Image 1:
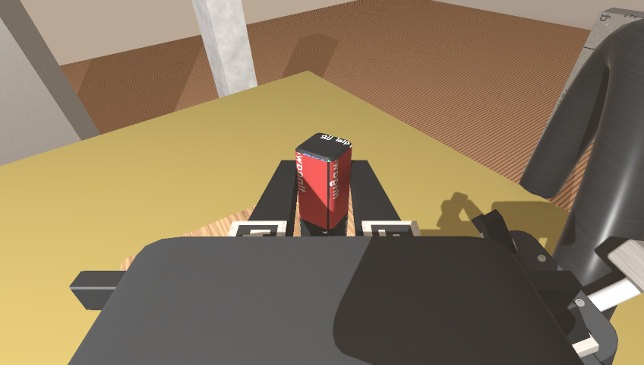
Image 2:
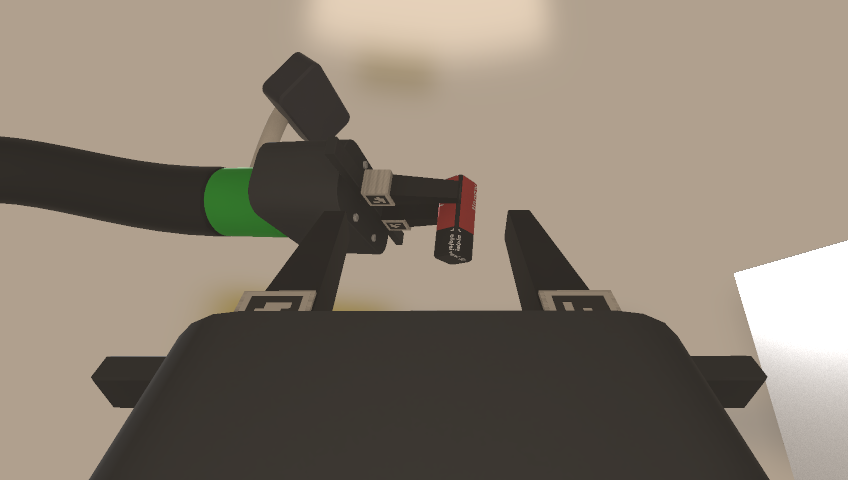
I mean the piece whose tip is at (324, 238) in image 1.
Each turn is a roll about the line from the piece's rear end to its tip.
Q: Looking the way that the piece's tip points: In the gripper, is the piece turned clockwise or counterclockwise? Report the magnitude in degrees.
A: 32 degrees clockwise
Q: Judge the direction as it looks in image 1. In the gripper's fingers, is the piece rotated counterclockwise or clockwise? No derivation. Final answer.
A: Clockwise
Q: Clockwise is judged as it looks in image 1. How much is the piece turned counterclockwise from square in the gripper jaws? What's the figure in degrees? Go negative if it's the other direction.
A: -32
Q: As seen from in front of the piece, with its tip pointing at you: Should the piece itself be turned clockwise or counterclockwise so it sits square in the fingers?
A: Clockwise
